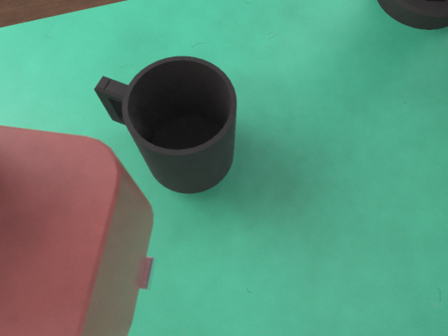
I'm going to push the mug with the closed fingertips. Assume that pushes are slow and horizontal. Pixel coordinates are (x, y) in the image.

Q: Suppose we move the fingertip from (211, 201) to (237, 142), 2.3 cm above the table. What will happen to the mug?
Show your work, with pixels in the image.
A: In the image, it goes mostly up.
The center of mass is at (178, 131). Projected to the push's height, it's at (180, 137).
The push's line passes right of the center of mass.
Pushing up, right of the center of mass, turns it counterclockwise.
Answer: It slides, and turns counterclockwise by about 40° (seen from above).
